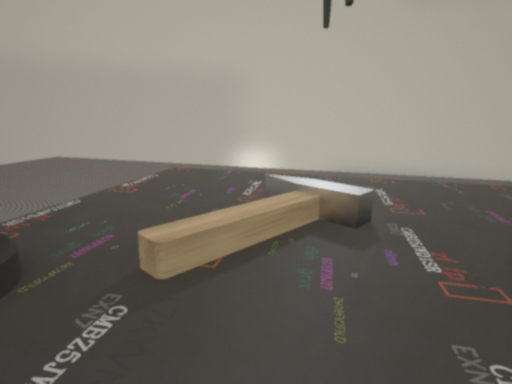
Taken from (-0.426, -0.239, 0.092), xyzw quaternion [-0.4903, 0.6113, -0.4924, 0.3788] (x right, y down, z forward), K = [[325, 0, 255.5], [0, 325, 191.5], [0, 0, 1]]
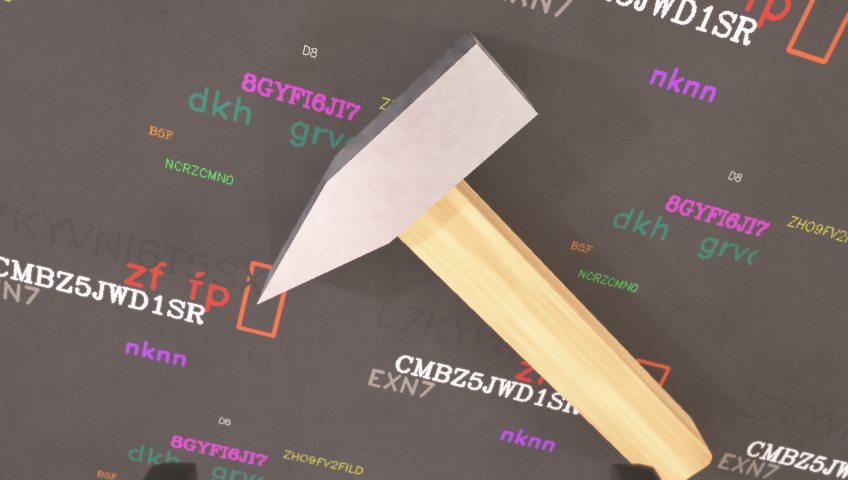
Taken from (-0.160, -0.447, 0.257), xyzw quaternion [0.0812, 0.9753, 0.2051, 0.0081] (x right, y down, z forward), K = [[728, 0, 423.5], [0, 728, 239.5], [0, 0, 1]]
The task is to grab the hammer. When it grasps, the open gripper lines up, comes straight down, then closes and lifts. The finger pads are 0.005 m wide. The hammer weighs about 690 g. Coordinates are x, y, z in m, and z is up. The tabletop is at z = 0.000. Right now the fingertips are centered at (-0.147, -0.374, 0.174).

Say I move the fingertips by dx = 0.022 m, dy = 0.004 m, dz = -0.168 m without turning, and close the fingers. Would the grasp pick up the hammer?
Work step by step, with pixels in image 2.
Open fingertips: (266, 164) and (433, 166)
Their height above the table: 0.006 m
Way in: a finger hits the hammer at (436, 183).
Answer: No
